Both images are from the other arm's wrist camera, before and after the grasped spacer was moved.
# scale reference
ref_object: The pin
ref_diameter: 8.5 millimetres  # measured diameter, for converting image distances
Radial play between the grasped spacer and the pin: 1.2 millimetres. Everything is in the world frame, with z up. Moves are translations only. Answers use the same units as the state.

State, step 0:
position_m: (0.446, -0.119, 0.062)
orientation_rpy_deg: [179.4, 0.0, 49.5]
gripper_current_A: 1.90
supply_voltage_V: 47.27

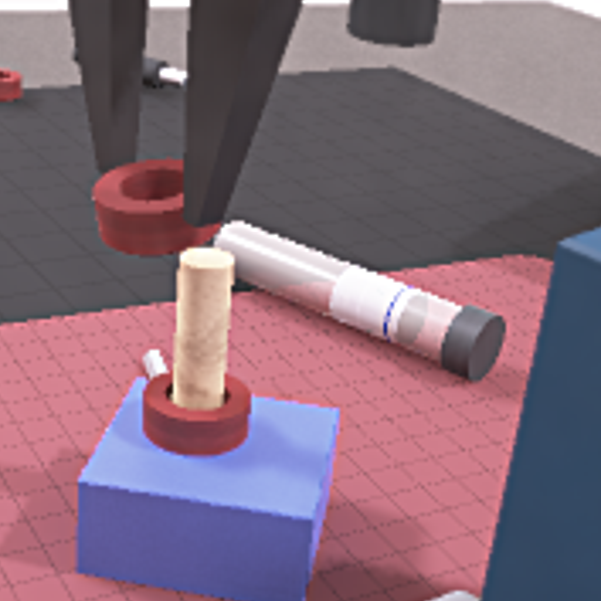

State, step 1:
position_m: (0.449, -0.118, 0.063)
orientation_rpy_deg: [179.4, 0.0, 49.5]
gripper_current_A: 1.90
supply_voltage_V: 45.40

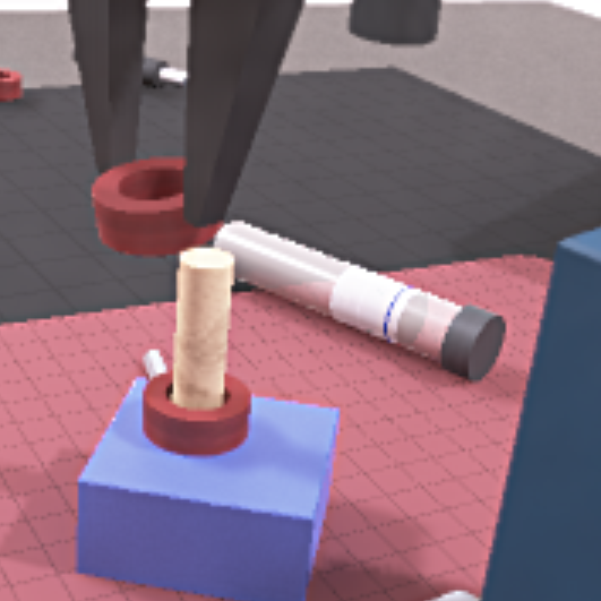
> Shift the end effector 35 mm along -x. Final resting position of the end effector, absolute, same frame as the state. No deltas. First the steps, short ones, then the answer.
Now at (0.449, -0.118, 0.063)
Move by (-0.035, 0.000, 0.000)
x: 0.449 - 0.035 = 0.414
y: -0.118 + 0.000 = -0.118
z: 0.063 + 0.000 = 0.063
Final answer: (0.414, -0.118, 0.063)
